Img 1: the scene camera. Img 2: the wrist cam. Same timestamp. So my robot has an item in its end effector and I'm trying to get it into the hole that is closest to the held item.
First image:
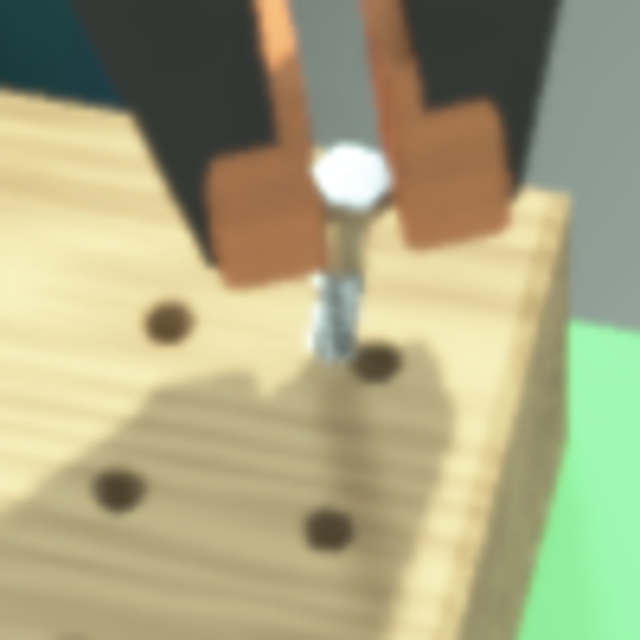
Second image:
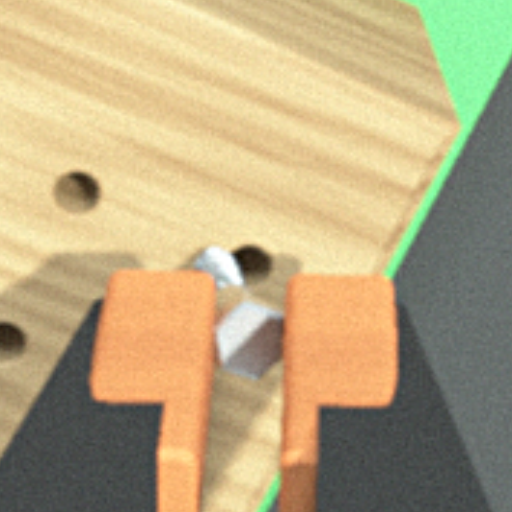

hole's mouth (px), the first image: (374, 360)
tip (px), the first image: (333, 346)
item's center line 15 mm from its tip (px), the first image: (352, 190)
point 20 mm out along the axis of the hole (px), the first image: (367, 187)
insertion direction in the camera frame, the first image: [-0.01, 0.52, 0.85]
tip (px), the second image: (214, 268)
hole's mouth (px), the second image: (249, 267)
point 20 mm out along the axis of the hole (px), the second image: (258, 395)
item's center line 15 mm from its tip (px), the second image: (247, 335)
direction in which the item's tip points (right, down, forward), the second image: [-0.19, -0.16, 0.97]
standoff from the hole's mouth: 1.6 mm
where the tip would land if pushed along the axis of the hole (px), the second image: (214, 259)
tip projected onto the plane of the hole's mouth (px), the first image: (334, 359)
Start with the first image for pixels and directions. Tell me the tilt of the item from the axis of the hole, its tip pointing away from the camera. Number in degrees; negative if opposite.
-8
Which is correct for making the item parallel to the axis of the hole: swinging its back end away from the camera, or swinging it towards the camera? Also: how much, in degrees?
towards, 8°
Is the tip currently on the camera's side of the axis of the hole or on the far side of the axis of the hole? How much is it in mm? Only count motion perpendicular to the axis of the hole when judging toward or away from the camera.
far side, 0.2 mm
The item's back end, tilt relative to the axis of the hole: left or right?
right
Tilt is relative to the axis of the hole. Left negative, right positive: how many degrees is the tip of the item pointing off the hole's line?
-6°
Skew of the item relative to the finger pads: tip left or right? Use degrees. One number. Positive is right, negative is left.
-11
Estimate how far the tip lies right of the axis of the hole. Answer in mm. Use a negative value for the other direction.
-2.6
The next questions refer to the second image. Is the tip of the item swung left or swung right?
It's swung left.
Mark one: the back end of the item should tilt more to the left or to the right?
left
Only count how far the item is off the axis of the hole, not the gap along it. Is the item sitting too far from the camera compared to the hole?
No
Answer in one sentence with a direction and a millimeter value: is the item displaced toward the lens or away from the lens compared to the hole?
It is displaced 0.8 mm toward the lens.
